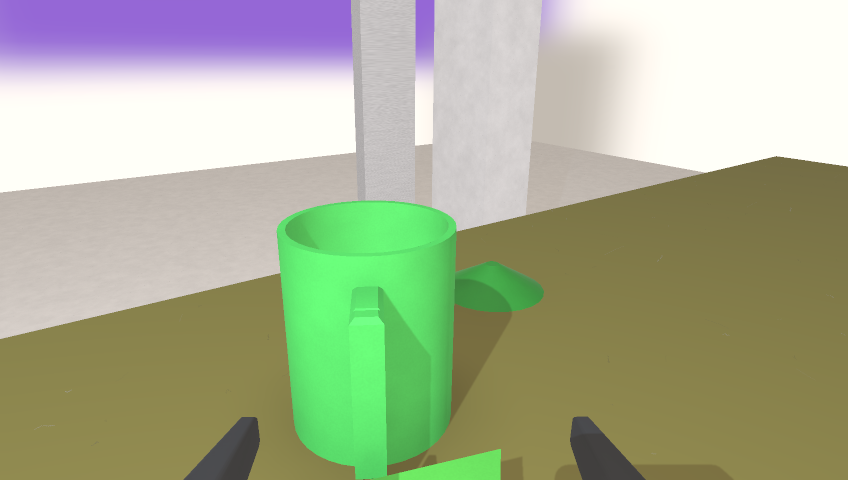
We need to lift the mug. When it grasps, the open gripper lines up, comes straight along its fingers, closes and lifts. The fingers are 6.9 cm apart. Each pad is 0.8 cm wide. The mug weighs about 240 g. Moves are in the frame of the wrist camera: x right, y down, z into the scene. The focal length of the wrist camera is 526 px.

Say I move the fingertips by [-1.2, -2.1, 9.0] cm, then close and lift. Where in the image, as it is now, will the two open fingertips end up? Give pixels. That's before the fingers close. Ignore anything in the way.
[300, 292] and [476, 292]

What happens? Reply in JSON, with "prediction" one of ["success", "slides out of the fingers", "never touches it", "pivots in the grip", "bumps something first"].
{"prediction": "success"}

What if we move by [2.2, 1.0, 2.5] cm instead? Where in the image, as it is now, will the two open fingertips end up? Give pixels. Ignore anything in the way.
[370, 431] and [625, 431]
